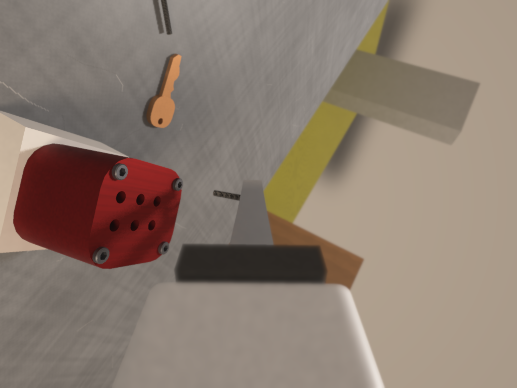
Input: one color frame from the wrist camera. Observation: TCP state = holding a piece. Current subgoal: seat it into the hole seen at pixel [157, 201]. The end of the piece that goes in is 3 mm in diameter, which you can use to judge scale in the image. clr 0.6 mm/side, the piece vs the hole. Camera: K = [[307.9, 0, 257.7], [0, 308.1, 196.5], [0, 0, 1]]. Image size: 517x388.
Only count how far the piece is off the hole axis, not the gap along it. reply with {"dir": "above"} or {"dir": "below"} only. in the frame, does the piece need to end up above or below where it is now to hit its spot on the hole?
{"dir": "below"}
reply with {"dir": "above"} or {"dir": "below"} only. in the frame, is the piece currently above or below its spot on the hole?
{"dir": "above"}
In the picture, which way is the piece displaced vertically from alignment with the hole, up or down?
Up
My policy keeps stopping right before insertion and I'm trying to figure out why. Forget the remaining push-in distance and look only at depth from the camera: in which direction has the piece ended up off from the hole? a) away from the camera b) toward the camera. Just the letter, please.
a
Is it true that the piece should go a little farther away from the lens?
No
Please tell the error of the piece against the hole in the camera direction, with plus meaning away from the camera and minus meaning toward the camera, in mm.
+29 mm
